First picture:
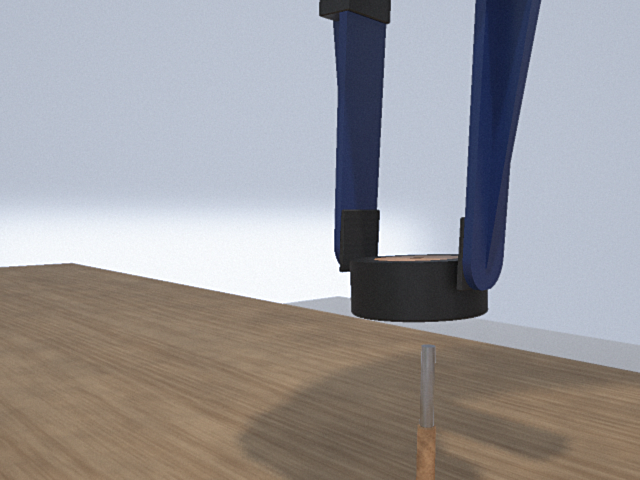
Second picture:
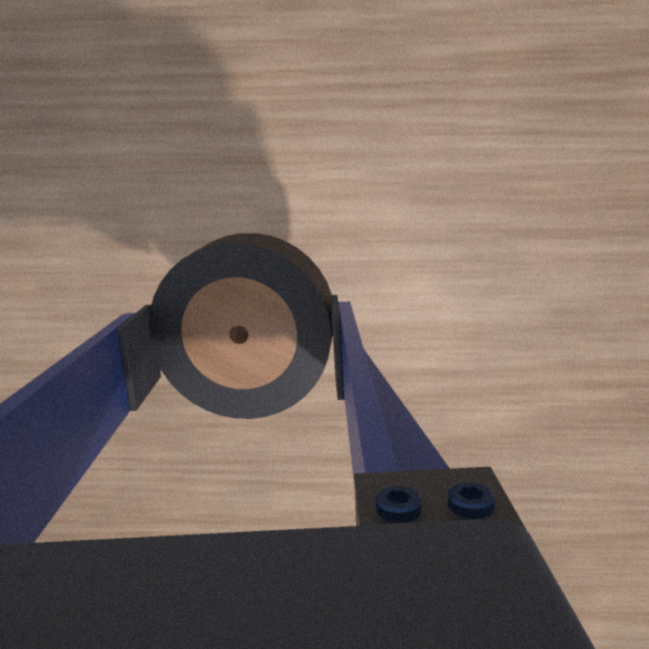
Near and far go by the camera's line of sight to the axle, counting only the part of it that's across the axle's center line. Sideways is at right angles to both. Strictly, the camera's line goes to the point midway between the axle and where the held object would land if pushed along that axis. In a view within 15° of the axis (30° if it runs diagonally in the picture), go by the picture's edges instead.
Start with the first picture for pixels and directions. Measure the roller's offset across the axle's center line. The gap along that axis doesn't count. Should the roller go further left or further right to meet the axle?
right
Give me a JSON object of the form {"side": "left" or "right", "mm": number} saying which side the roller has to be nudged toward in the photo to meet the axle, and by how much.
{"side": "right", "mm": 4.2}
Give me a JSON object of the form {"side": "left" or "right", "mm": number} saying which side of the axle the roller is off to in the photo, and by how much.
{"side": "left", "mm": 4.2}
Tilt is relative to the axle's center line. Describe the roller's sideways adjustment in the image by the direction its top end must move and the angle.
Right, 3°
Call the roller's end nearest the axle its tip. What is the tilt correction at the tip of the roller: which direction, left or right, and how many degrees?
Left, 3°
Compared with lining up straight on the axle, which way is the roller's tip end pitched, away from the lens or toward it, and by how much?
Toward the lens, 2°
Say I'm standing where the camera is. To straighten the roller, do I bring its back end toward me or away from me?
Toward
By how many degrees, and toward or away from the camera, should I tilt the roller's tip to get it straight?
2 degrees, away from the camera.
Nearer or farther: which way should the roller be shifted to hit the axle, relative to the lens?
Nearer
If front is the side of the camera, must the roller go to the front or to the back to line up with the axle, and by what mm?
To the front, 7.6 mm.
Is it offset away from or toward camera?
Away
